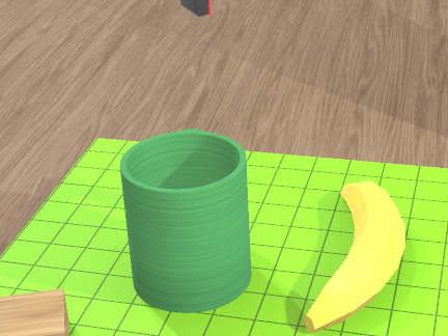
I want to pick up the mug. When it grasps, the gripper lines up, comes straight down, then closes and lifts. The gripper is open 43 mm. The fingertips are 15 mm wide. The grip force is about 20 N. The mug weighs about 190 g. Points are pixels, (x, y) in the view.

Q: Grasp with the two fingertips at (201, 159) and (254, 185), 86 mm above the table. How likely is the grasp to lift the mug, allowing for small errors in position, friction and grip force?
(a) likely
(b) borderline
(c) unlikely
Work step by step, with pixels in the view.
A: Way in: clear.
Between the pads: nothing. They close 3 mm short of it.
Answer: c
